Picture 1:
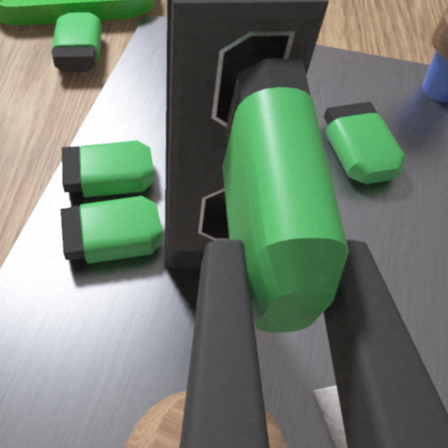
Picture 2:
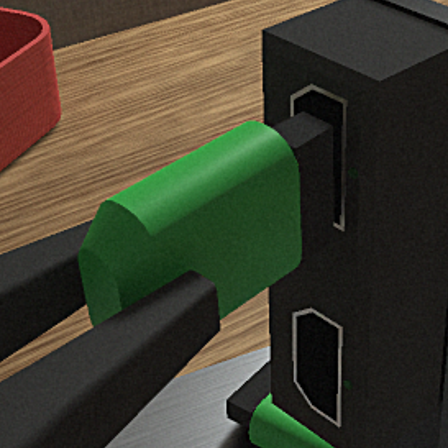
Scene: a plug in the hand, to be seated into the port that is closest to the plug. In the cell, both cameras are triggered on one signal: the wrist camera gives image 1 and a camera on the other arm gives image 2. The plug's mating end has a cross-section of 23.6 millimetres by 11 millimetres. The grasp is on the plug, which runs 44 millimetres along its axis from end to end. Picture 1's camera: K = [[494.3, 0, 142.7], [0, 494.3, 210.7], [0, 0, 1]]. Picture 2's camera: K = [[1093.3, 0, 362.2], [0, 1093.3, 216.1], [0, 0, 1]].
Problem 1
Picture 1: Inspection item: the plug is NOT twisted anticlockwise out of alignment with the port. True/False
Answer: True

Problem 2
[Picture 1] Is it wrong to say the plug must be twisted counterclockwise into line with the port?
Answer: No

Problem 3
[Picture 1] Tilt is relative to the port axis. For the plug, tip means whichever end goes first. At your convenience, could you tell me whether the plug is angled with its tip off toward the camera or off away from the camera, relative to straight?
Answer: Toward

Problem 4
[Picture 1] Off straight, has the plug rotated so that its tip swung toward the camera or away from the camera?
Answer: Toward the camera

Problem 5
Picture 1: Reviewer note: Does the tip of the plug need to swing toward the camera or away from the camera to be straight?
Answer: The tip needs to swing 4.0° away from the camera.

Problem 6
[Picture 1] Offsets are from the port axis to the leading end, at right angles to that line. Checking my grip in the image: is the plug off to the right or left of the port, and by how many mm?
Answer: Right, 2 mm

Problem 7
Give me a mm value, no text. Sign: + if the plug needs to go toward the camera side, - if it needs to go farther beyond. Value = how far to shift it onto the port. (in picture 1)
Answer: 2
